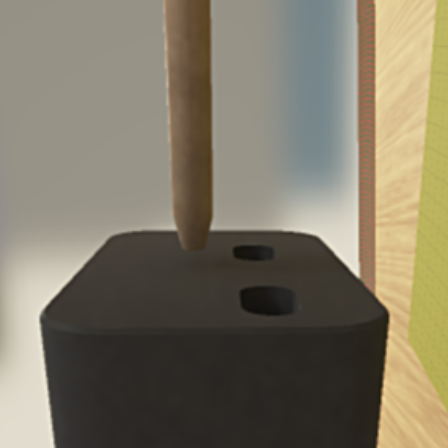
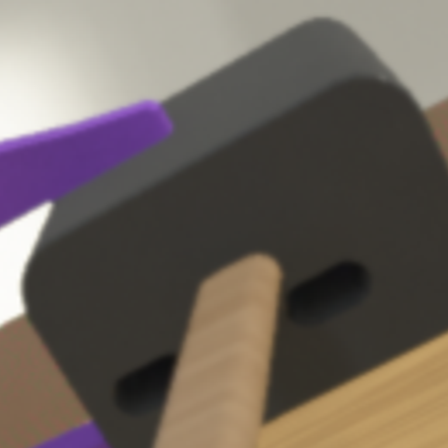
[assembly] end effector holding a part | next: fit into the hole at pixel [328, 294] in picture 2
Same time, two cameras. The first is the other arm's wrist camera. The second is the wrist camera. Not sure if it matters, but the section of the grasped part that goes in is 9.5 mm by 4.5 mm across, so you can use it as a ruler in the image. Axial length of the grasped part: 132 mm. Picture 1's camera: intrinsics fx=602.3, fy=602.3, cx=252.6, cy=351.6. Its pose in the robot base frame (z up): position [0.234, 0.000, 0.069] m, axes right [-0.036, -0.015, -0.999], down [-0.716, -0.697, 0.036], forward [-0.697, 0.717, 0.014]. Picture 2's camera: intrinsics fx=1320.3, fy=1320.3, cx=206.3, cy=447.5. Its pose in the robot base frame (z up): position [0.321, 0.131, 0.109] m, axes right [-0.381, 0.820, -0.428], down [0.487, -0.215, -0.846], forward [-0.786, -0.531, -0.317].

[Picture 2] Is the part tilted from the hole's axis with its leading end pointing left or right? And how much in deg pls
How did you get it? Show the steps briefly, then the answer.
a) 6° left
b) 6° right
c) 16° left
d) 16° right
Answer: Leading end at [241, 273]
30 mm back along its center line: [219, 382]
If it were straight, that would be at [250, 367]
The difference has a component of 34.1 px left
At about 10.98 px/mm, that's 34.1 / 10.98 = 3.1 mm
Its back end leans asin(3.1 / 30) = 6° that way, so its leading end points right
Final answer: b
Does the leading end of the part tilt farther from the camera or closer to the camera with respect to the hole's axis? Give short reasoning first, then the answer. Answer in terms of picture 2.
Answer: Leading end at [241, 273]
30 mm back along its center line: [219, 382]
If it were straight, that would be at [250, 367]
The difference has a component of 9.1 px farther from the camera
At about 10.31 px/mm, that's 9.1 / 10.31 = 0.9 mm
Its back end leans asin(0.9 / 30) = 2° that way, so its leading end points closer to the camera
Final answer: Closer
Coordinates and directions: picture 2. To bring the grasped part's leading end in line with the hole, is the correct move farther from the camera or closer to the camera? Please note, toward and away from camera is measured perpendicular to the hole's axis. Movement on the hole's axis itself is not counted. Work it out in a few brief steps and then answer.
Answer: Picture 2: leading end at [241, 273], hole at [328, 294]
Picture 1: leading end at [194, 243], hole at [254, 252]
Let g be the gap along the axis, d the offset away from picture 2's camera, and s the offset to the right in picture 2
s ≈ -9.1 mm
In picture 2 it looks -5.0 mm out along the axis: 0.31 g + 0.95 d + 0.09 s = -5.0
In picture 1 it looks 0.9 mm out along the axis: 0.98 g - 0.04 d + 0.19 s = 0.9
Solving: g = 2.5 mm, d = -5.2 mm
Final answer: Farther
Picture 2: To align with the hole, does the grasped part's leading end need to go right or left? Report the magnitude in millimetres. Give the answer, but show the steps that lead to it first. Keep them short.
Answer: Leading end at [241, 273], hole at [328, 294]
Gap along the axis ≈ 2.5 mm
Pushed straight in, it lands at [241, 267]
Its miss has a component of 80.0 px left
Scale that way ≈ 8.82 px/mm
Offset = 80.0 / 8.82 = 9.1 mm
Final answer: 9.1 mm right
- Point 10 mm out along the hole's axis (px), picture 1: [255, 172]
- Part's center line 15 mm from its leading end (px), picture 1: [190, 106]
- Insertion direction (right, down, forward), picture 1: [-0.01, 0.94, 0.35]
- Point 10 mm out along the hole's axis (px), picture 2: [336, 322]
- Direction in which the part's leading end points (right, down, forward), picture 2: [0.09, -0.45, 0.89]
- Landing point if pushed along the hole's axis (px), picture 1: [194, 264]
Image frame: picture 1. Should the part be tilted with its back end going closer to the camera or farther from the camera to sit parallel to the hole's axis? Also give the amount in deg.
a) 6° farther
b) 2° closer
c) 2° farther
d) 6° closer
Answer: a
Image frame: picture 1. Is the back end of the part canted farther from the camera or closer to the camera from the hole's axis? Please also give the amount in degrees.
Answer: 6° closer
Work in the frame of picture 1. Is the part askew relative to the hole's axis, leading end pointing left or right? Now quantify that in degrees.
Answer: 0°
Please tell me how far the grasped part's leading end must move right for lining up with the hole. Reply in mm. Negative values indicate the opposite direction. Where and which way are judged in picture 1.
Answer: 7.4
